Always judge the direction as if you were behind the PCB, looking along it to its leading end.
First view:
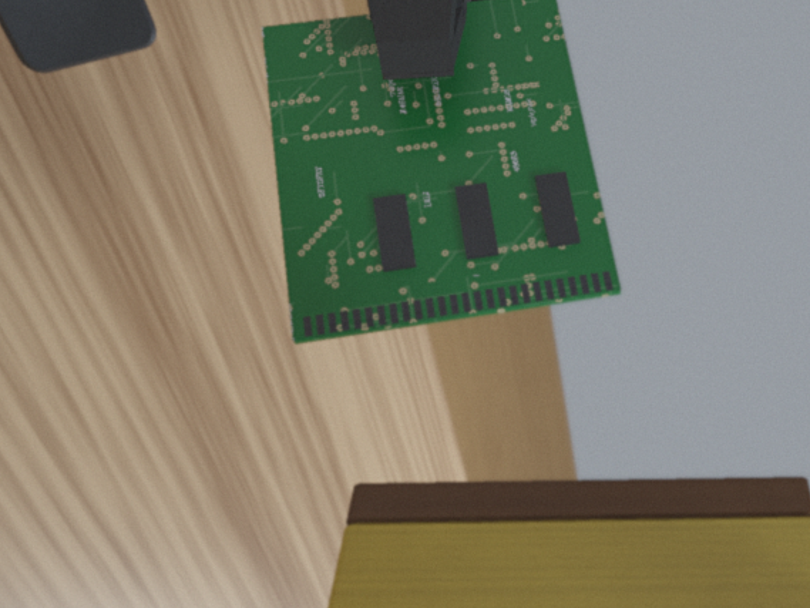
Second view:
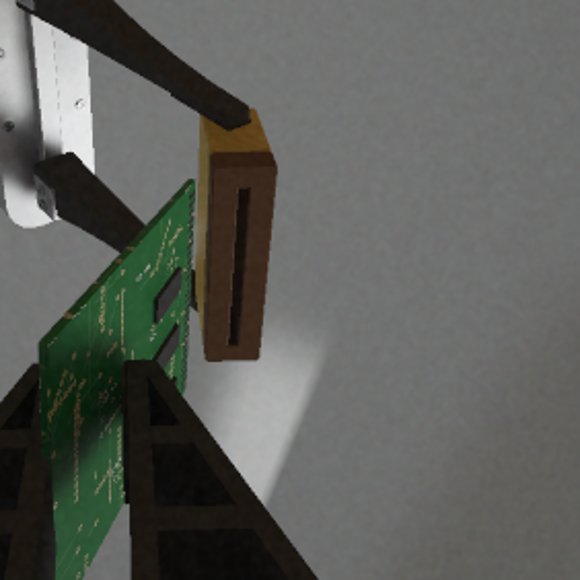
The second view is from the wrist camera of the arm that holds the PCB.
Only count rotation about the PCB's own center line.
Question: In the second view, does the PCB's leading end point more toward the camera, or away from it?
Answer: Away
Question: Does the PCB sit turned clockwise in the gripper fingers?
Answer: Yes
